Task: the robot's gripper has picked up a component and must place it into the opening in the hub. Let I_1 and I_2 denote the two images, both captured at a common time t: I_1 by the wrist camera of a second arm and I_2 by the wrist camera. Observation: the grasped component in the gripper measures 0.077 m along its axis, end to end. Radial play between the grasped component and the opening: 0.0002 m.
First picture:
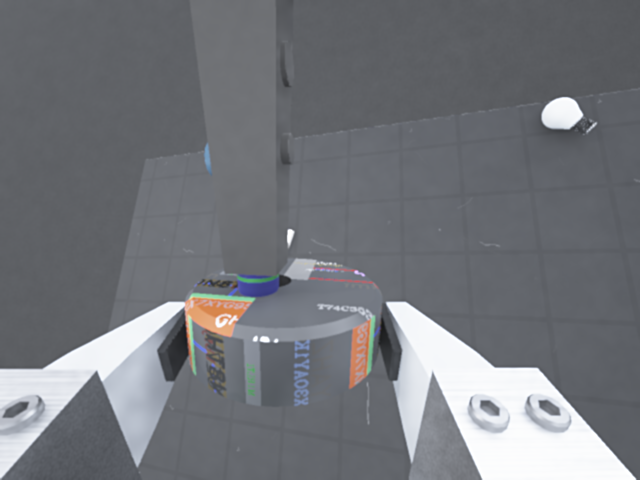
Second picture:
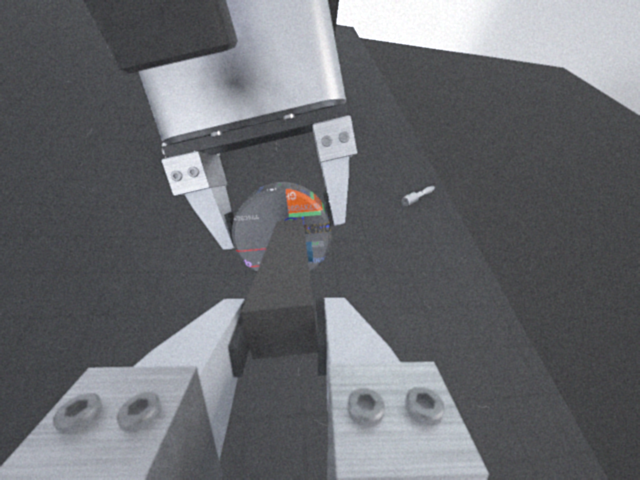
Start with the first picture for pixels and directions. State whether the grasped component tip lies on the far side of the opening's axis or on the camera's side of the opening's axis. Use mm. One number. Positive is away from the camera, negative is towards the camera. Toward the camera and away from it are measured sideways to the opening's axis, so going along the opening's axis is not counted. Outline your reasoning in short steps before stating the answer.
The first picture: leading end at x=259, y=289, opening at x=272, y=280
The second picture: leading end at x=291, y=226, opening at x=290, y=239
Let g be the gap along the axis, d the offset away from the first picture's camera, and s the offset to the right in the first picture
s ≈ -3.5 mm
In the first picture it looks -2.1 mm out along the axis: 0.94 g + 0.35 d + 0.01 s = -2.1
In the second picture it looks -6.7 mm out along the axis: 0.4 g + 0.78 d + 0.49 s = -6.7
Solving: g = 0.2 mm, d = -6.5 mm
Answer: -6.5
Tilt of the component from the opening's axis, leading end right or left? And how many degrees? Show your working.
Leading end at x=259, y=289
50 mm back along its center line: x=248, y=64
If it were straight, that would be at x=253, y=64
The difference has a component of 5.1 px left
At about 4.96 px/mm, that's 5.1 / 4.96 = 1.0 mm
Its back end leans asin(1.0 / 50) = 1° that way, so its leading end points right
Answer: right, 1°
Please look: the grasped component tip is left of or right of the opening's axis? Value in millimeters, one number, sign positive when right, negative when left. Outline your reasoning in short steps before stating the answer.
Leading end at x=259, y=289, opening at x=272, y=280
Gap along the axis ≈ 0.3 mm
Pushed straight in, it lands at x=259, y=290
Its miss has a component of 13.8 px left
Scale that way ≈ 3.9 px/mm
Offset = 13.8 / 3.9 = 3.5 mm
Answer: -3.5
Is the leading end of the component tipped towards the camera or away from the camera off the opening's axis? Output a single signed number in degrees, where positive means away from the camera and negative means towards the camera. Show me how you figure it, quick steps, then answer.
If it were straight, the component would be seen about 68° from end-on
It's seen about 68° from end-on
Its back end leans 68 - 68 = 0°
Answer: 0
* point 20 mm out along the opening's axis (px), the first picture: x=271, y=207
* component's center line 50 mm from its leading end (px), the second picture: x=286, y=278
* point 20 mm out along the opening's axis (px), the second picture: x=288, y=257
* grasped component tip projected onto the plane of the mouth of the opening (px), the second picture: x=291, y=226
